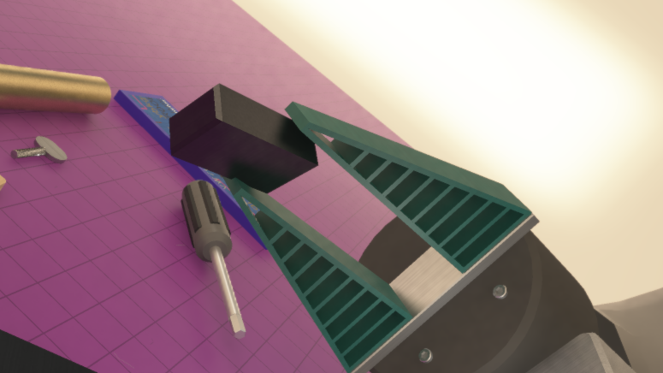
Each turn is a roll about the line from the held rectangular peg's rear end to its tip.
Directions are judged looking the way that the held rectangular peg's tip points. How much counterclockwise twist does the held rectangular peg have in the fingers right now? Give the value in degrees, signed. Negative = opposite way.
26.5
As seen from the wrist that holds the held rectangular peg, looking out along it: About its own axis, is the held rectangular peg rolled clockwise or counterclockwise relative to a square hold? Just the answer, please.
Counterclockwise
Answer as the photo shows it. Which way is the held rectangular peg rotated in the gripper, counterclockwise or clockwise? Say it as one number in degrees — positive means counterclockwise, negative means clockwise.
-26.5
